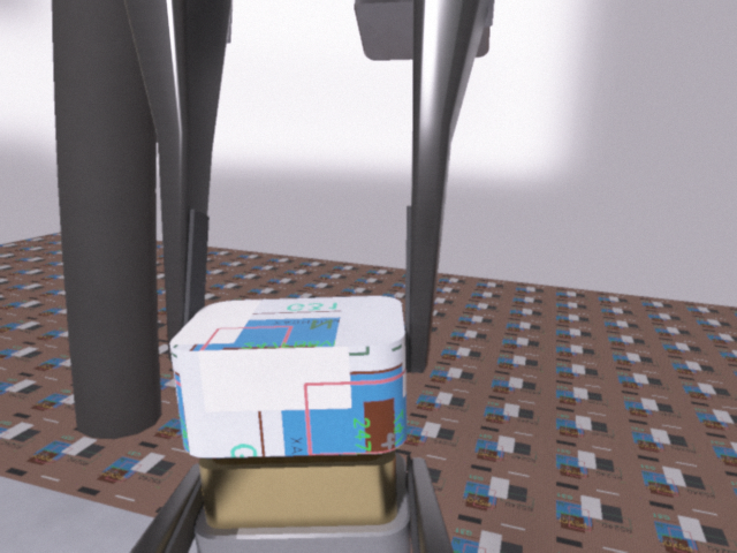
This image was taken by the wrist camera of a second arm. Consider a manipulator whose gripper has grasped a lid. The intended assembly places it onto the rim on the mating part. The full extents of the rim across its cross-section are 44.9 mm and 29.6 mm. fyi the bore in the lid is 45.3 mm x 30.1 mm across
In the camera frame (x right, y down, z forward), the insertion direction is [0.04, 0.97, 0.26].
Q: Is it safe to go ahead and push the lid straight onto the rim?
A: Yes. It's lined up and straight, so slide it straight on.
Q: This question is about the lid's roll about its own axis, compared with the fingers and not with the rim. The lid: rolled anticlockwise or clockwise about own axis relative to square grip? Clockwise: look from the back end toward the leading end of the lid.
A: Anticlockwise
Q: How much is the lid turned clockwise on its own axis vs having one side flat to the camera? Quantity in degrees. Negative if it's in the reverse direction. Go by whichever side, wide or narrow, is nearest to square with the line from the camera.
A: +9.4
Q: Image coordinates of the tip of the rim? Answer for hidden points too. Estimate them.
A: (303, 433)
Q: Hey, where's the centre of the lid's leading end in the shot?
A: (301, 416)
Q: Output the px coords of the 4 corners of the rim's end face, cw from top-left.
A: (227, 407), (393, 402), (396, 465), (193, 470)
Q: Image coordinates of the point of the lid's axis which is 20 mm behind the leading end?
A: (295, 339)
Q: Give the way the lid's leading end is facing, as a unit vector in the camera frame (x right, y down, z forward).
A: [0.04, 0.97, 0.25]
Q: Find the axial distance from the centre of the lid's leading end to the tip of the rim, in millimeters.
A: 4.4 mm
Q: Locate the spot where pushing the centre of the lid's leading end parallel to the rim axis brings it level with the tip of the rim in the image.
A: (303, 432)
